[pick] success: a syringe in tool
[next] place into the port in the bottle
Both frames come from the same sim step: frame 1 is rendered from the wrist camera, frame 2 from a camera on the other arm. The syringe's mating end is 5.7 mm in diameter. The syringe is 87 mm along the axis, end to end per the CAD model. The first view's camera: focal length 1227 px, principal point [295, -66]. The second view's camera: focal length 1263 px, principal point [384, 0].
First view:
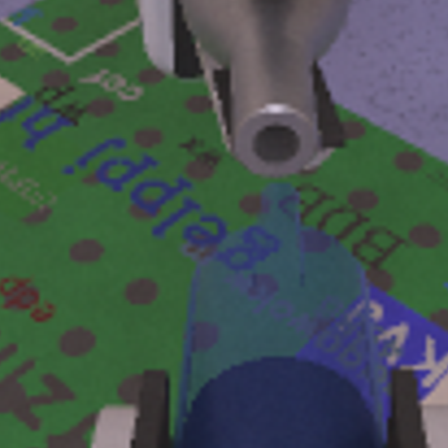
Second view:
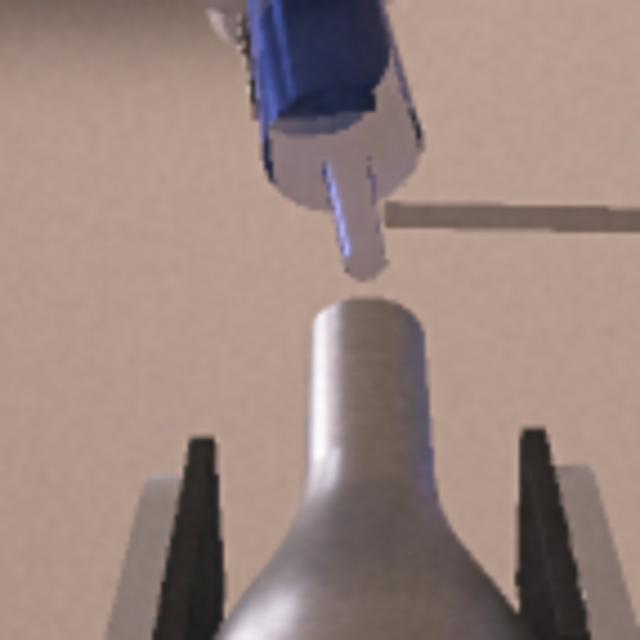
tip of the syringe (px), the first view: [279, 197]
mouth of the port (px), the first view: [276, 144]
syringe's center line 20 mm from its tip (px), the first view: [279, 297]
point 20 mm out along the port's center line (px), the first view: [282, 246]
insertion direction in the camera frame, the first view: [-0.05, -0.45, 0.89]
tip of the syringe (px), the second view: [365, 265]
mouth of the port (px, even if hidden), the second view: [366, 338]
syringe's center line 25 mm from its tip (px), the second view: [338, 126]
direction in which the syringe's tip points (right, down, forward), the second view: [0.14, 0.51, -0.85]
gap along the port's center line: 11.0 mm
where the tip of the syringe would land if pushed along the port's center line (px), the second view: [366, 338]
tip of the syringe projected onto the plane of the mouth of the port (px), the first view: [276, 144]
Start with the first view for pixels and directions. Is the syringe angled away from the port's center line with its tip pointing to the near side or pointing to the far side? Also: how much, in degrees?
7 deg to the far side
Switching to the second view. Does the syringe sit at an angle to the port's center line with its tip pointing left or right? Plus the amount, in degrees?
7 deg right
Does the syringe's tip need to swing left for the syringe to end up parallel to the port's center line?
yes
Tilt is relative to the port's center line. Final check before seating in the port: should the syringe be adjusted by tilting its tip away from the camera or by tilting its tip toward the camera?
It should be adjusted by tilting its tip 2° toward the camera.
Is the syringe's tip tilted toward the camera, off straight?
No.
